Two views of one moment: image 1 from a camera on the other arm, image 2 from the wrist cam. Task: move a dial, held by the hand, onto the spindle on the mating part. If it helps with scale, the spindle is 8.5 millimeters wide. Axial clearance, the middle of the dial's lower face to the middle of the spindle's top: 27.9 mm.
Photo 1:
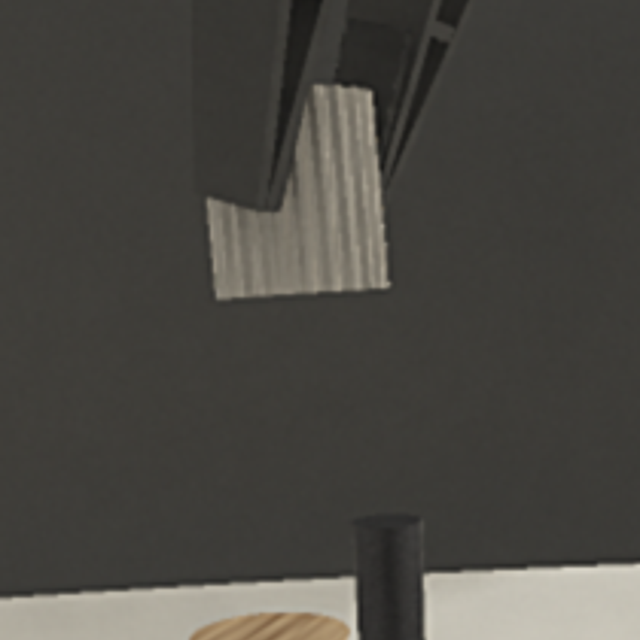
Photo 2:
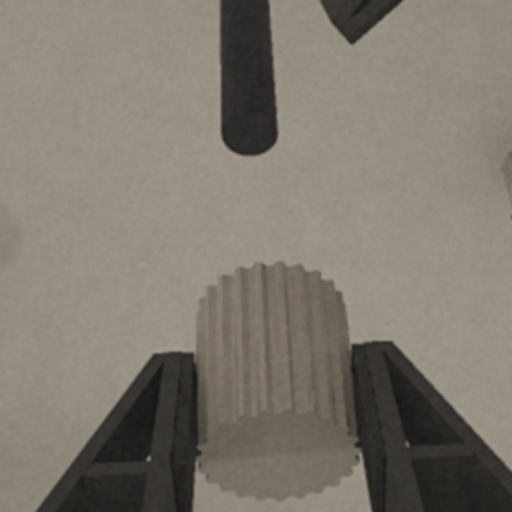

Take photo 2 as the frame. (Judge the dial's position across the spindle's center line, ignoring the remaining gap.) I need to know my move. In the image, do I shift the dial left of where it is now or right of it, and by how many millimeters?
Left of it, 2 mm

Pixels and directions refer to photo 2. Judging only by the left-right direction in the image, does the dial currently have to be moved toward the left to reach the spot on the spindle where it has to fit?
Yes

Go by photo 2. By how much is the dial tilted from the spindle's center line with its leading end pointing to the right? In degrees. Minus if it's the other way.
0

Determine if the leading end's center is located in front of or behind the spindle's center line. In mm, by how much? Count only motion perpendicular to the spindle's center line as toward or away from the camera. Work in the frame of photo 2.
8 mm behind

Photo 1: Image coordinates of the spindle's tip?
[386, 520]

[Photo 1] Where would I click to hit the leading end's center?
[302, 292]

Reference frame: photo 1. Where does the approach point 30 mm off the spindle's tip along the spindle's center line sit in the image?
[370, 270]

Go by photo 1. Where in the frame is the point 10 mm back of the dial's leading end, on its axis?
[295, 210]

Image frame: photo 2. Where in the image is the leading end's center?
[271, 313]

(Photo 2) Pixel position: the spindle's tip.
[249, 134]

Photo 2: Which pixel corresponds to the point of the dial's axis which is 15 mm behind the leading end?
[275, 402]

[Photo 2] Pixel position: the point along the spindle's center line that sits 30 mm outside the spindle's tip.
[255, 283]

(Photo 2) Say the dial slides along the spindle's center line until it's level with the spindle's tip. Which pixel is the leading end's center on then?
[264, 176]

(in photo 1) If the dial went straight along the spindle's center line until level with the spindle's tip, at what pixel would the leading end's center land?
[319, 520]
